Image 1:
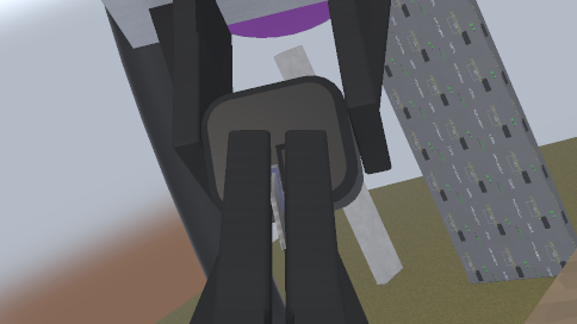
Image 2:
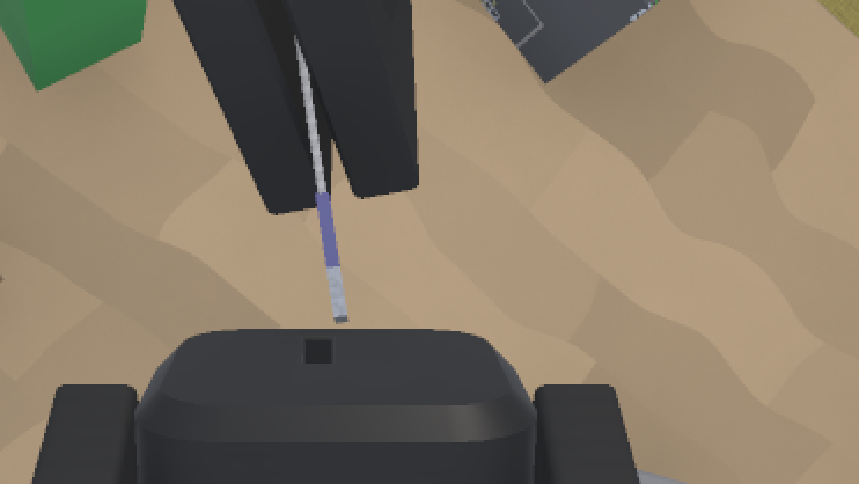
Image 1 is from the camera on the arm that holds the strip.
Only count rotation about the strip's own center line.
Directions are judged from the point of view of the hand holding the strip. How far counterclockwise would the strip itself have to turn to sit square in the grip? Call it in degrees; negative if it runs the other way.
-12
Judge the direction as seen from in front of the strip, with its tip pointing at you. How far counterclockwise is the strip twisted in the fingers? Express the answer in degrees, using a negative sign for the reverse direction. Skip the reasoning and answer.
-12
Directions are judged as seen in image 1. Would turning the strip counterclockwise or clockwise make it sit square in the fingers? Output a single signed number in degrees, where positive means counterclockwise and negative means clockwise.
-12
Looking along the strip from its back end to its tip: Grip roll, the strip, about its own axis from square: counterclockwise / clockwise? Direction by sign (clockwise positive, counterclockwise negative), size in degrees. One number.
-12
